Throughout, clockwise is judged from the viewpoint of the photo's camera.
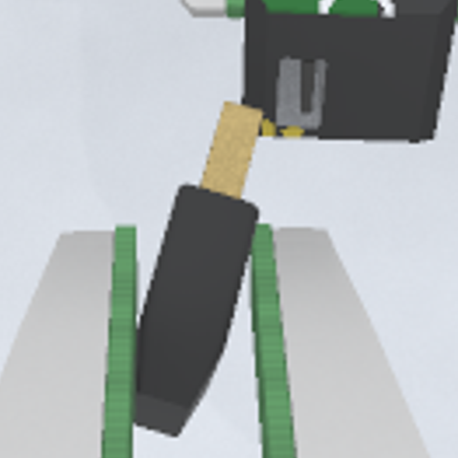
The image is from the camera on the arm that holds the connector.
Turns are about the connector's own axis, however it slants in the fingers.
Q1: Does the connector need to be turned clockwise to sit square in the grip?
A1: no

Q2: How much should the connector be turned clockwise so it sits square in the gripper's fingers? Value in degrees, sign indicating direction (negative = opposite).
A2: -7
